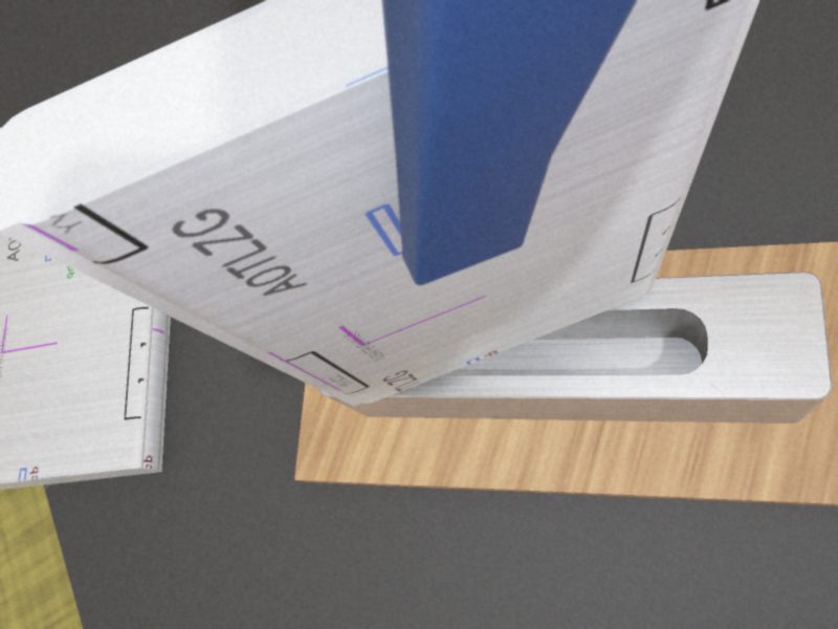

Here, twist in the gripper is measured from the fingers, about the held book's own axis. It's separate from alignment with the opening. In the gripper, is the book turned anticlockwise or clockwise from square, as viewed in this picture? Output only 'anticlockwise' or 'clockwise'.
clockwise
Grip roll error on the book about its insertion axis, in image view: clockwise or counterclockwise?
clockwise
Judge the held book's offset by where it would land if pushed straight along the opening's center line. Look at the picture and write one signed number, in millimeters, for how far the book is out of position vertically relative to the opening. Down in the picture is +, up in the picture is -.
-4 mm
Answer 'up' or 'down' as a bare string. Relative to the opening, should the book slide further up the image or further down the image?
down
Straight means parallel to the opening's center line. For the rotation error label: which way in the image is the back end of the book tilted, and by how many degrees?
Right, 6°
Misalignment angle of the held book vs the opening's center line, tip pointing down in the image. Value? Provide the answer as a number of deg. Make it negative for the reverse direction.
-3
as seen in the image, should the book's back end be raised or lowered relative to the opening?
it should be raised.
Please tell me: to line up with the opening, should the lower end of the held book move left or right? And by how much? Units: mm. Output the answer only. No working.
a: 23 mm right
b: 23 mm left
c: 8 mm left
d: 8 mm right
d
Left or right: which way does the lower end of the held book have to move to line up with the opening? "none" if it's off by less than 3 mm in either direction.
right
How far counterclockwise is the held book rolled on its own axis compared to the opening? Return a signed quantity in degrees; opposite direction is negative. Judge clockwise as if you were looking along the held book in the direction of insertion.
23
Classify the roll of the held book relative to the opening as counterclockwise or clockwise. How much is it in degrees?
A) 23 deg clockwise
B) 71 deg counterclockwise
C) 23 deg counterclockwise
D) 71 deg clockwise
C
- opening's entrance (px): [528, 343]
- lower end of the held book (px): [493, 328]
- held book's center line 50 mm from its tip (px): [469, 268]
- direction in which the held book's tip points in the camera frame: [0.19, 0.26, 0.95]
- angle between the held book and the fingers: 14 deg
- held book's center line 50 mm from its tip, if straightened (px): [443, 257]
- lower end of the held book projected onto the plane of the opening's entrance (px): [497, 332]
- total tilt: 7 deg
